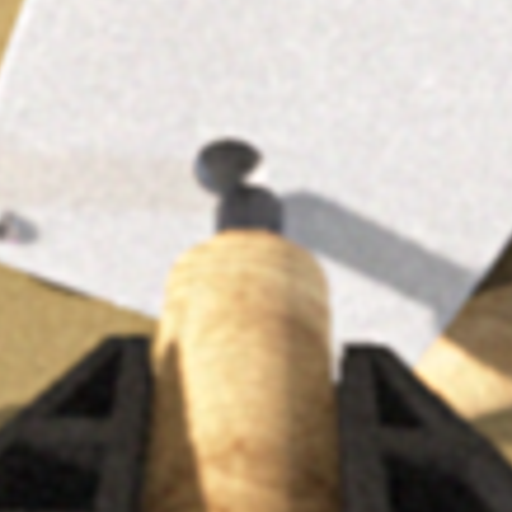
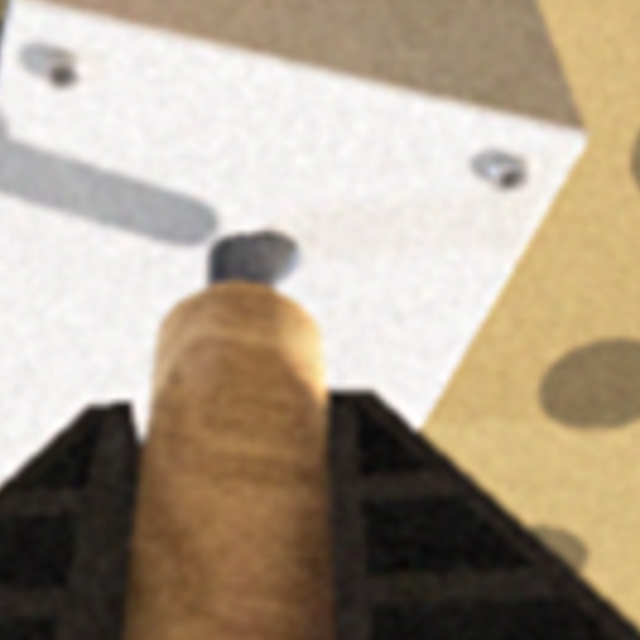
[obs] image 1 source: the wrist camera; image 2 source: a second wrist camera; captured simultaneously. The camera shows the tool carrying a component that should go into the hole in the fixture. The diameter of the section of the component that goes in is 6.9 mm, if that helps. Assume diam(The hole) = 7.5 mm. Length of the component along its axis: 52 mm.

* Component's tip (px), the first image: (249, 208)
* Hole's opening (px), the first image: (230, 168)
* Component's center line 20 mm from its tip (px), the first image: (246, 355)
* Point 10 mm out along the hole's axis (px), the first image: (223, 230)
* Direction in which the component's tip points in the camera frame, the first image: [0.04, -0.63, 0.78]
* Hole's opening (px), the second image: (264, 258)
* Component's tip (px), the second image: (241, 258)
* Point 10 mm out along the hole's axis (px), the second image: (268, 329)
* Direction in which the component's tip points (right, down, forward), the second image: [0.04, -0.63, 0.78]
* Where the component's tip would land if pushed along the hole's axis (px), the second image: (240, 239)
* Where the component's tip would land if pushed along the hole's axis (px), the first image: (251, 191)
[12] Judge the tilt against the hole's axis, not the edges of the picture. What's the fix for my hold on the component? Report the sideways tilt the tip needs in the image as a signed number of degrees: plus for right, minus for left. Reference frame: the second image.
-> -2.0°
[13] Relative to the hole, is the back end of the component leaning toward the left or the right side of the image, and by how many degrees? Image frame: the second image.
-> Toward the left side, 2.0 degrees
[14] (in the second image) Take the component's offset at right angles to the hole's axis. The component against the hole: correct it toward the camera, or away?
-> away
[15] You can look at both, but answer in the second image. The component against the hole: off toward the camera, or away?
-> toward the camera
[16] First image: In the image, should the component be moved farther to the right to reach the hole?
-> No
